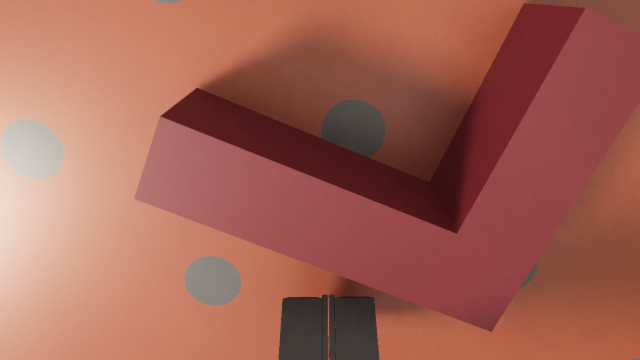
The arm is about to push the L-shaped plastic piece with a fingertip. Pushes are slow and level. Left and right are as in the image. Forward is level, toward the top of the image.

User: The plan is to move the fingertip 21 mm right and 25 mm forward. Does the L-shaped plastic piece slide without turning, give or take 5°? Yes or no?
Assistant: No

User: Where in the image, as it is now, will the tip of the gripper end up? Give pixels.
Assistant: (423, 228)
